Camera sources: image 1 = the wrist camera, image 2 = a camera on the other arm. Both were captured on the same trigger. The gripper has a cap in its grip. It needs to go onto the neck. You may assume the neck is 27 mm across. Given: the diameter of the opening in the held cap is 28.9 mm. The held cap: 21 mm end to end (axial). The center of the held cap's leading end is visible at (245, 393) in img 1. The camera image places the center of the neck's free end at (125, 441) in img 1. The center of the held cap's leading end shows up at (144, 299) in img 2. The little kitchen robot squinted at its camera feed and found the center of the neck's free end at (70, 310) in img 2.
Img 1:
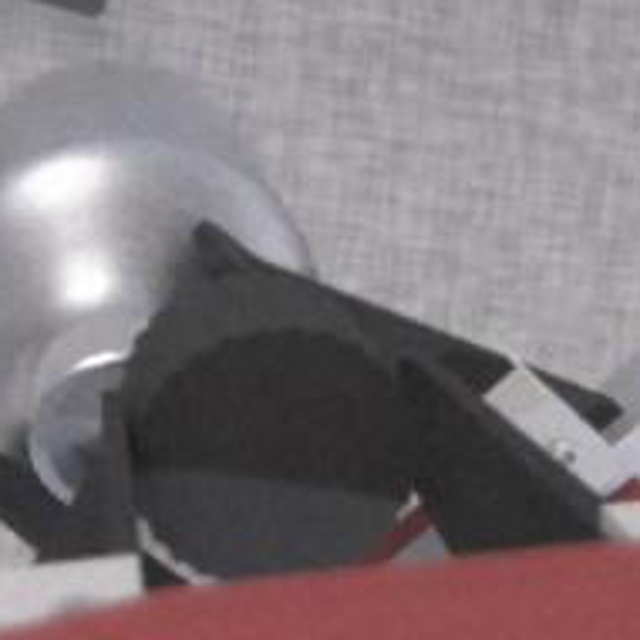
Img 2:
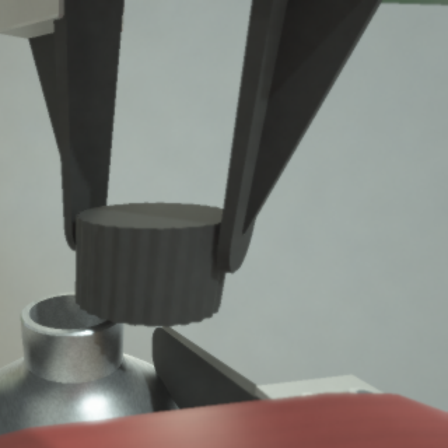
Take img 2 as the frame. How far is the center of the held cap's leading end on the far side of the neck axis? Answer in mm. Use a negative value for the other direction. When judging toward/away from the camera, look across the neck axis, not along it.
-1.4
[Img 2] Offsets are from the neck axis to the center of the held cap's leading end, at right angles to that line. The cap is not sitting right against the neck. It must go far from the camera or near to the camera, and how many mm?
Far from the camera, by 1.4 mm.
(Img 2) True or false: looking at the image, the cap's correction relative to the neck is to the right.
False
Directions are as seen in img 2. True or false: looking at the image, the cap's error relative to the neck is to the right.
True
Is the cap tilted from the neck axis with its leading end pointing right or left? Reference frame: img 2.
Left
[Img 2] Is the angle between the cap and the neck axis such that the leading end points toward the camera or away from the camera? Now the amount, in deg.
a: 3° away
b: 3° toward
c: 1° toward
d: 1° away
b
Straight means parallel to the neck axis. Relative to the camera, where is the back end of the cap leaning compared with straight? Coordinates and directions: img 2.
Away from the camera
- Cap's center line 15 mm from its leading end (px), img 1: (266, 443)
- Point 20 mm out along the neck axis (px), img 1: (131, 523)
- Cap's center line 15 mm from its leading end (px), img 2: (149, 238)
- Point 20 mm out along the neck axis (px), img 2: (67, 235)
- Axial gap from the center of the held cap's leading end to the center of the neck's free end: 3.3 mm
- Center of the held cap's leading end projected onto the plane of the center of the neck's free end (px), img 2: (143, 311)
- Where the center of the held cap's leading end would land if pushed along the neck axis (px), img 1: (241, 381)
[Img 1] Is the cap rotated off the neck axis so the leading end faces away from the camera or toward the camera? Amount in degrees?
Away, 4°
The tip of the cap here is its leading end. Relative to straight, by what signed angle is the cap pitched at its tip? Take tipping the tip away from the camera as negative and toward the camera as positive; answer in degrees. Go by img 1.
-4°
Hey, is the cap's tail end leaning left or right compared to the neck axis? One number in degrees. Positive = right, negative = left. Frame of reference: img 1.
2
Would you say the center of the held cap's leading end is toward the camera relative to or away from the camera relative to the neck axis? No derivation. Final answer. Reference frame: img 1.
Toward
